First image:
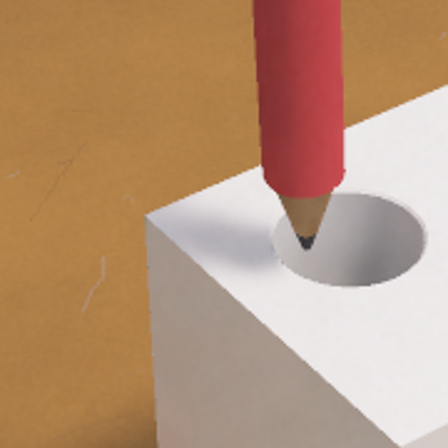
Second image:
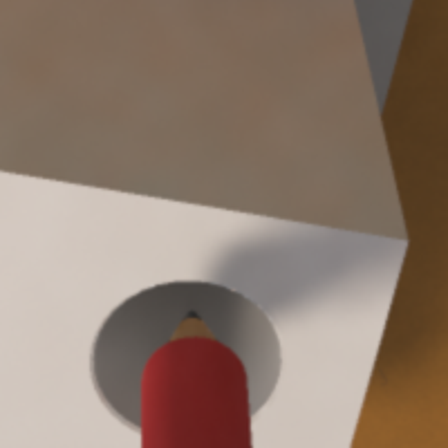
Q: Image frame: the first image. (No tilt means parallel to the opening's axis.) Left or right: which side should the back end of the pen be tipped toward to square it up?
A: Right
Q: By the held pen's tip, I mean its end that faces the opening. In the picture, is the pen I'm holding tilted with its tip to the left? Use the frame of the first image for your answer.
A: No
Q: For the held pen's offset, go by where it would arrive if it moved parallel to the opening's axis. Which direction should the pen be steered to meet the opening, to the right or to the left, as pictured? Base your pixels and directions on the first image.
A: It should be steered to the right.
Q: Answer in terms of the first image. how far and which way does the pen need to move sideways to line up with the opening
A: 4.5 mm right
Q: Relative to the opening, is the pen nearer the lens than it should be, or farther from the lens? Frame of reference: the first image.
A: Nearer
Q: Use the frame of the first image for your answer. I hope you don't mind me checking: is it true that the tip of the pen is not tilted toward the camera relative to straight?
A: Yes
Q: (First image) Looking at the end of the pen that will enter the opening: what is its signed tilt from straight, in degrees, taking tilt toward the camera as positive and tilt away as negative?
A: -3°
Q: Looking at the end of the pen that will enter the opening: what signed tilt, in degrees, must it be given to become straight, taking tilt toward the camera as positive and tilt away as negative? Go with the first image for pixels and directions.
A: 3°
